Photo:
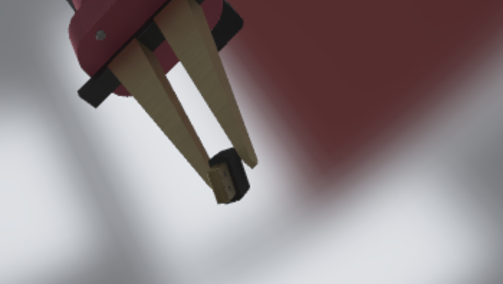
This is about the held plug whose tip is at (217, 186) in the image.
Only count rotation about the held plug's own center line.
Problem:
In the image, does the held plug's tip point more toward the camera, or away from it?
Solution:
Toward
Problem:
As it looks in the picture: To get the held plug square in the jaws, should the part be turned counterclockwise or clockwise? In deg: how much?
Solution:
24.5 degrees counterclockwise
